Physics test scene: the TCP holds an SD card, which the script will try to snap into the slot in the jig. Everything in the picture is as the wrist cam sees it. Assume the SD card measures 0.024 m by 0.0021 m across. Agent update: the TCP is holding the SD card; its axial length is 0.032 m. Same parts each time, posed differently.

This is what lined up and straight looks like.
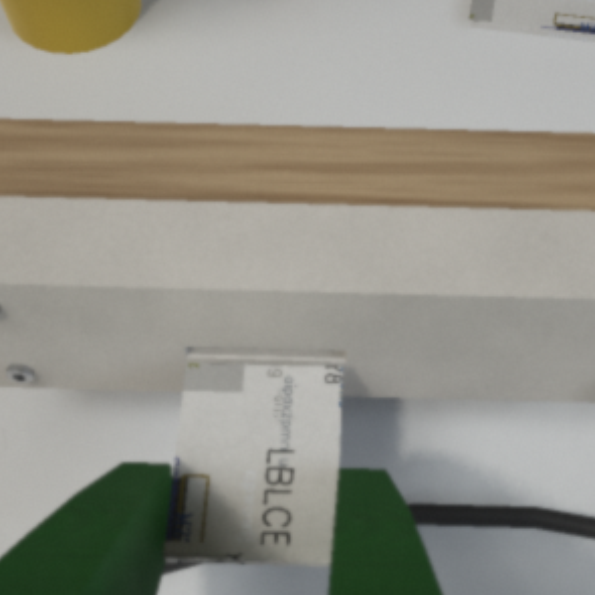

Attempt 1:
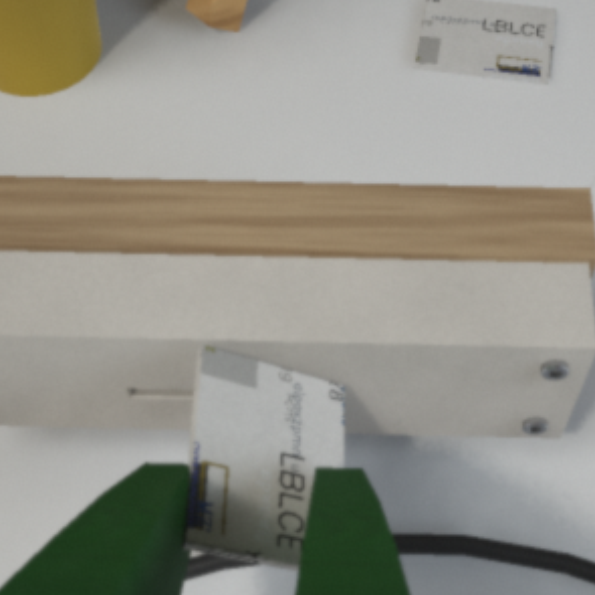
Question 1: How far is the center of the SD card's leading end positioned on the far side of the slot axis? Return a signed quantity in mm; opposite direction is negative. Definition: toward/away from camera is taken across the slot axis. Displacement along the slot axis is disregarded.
-12.8
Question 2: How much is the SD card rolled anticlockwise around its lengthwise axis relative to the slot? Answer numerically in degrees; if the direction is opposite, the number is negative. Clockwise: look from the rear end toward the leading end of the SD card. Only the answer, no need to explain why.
-29
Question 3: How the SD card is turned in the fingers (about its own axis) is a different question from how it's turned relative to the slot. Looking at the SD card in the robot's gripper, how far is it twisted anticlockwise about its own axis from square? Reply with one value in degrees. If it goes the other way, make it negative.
-29
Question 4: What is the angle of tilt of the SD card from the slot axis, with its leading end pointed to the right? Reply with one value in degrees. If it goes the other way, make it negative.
-1
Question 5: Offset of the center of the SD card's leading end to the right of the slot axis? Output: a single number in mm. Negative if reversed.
10.5
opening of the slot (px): (204, 395)

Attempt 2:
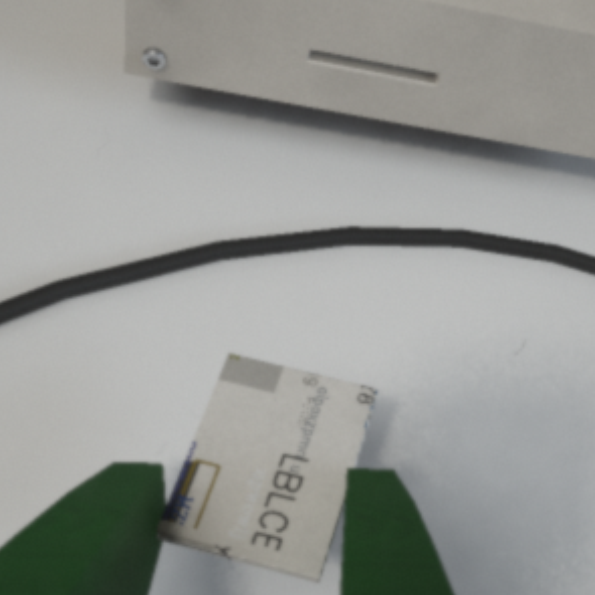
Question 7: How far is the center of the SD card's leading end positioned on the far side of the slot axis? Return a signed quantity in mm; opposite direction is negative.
-1.8
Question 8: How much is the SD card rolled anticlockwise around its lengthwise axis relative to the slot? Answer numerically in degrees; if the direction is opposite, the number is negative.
12
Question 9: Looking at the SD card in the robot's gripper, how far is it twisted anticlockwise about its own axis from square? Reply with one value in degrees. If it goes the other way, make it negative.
0
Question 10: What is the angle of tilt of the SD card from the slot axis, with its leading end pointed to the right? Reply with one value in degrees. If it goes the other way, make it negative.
14
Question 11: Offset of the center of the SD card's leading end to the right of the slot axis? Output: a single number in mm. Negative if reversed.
-9.8
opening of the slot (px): (374, 68)

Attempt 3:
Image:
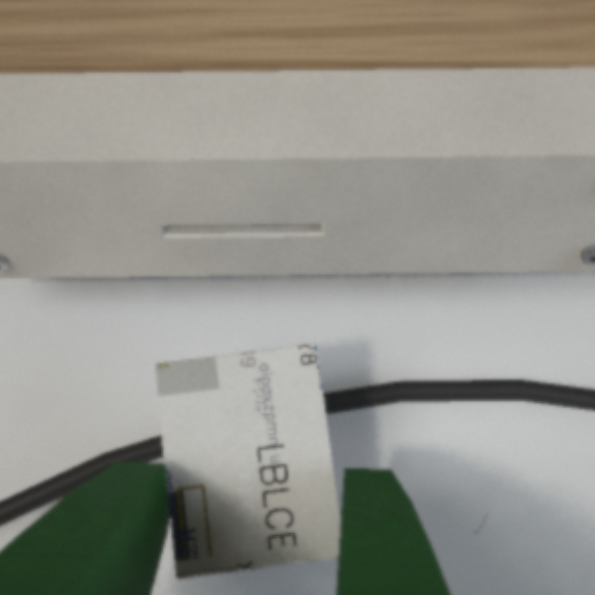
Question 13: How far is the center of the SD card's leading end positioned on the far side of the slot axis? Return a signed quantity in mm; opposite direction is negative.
3.9
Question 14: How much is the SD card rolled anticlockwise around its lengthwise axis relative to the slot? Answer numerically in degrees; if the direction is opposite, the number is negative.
0
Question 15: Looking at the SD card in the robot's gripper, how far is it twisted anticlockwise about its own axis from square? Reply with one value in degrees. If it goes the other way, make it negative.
-1
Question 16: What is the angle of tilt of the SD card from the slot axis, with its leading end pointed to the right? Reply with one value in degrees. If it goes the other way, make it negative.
-8
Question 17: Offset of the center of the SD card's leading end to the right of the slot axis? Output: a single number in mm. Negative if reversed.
-0.5
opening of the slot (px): (243, 230)

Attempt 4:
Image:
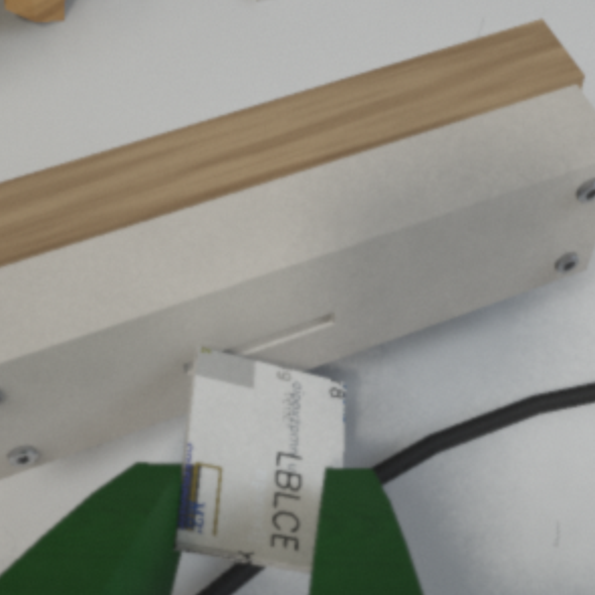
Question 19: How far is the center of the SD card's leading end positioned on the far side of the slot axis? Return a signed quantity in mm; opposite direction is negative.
0.0
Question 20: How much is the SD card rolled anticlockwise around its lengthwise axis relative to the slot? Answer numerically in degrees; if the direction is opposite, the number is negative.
-24
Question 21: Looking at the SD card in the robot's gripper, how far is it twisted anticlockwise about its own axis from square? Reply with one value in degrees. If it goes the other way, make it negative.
-24
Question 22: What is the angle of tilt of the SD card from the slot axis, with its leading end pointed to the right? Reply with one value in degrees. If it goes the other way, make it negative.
24
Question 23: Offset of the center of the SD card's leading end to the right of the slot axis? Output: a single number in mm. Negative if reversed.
0.0
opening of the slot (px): (260, 343)

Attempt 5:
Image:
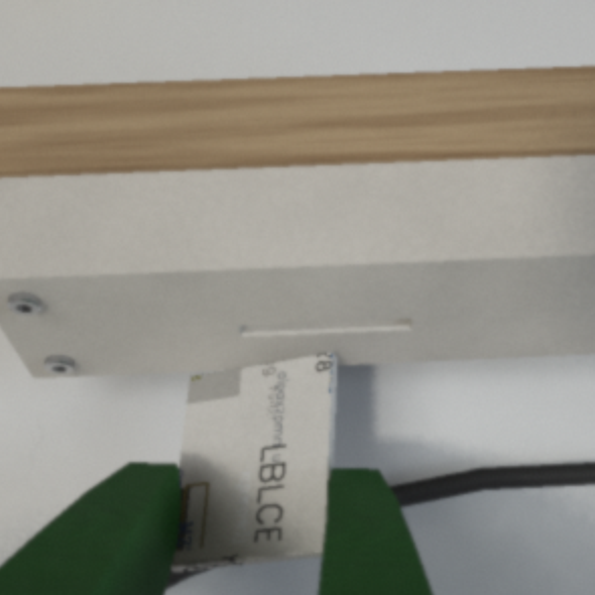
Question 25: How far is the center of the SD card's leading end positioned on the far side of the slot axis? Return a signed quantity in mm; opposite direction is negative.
10.7
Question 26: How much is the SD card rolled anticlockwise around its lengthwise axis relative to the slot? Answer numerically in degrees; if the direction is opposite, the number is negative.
20
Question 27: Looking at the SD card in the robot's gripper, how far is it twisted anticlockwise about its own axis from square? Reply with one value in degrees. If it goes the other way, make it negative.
20
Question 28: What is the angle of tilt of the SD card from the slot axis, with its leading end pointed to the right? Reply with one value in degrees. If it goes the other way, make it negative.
5
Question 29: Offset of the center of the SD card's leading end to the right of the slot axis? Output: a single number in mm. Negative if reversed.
-9.7
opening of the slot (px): (325, 327)

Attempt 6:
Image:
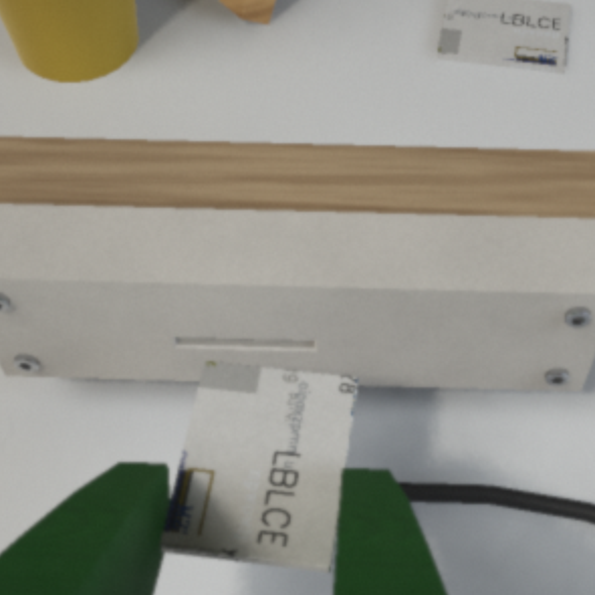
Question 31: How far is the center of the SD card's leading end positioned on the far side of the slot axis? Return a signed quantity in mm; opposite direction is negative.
-15.0
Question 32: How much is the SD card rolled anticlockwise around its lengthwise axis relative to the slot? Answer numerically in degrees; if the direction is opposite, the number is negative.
0
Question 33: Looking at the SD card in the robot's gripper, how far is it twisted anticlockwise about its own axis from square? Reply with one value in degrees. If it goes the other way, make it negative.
0
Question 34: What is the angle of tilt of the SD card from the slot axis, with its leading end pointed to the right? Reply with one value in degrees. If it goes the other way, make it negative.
6
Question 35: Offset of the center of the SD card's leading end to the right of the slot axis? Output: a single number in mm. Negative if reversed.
6.3
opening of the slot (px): (245, 344)

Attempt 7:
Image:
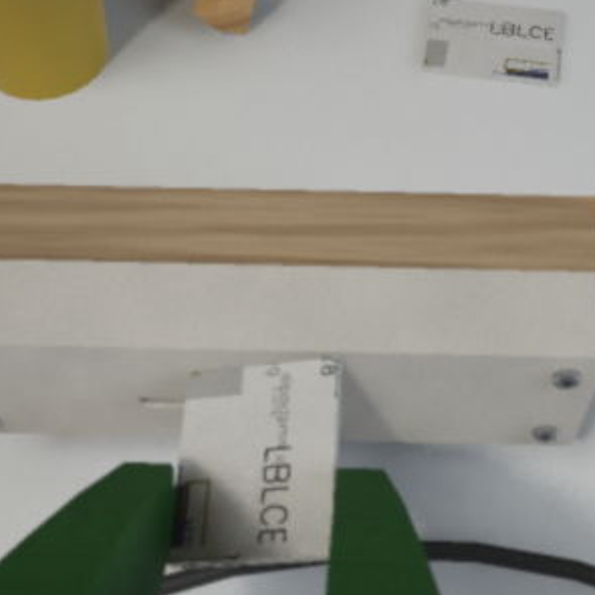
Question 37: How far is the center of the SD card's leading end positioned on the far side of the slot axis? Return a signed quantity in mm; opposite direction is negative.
-13.2
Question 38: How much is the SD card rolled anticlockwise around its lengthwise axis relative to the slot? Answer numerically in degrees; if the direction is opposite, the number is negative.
13
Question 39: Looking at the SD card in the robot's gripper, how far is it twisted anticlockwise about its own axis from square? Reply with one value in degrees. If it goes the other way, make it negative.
13
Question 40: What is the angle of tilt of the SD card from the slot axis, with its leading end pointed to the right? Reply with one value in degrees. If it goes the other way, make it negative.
0
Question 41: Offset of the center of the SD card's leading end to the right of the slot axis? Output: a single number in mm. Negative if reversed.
7.3
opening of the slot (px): (215, 403)
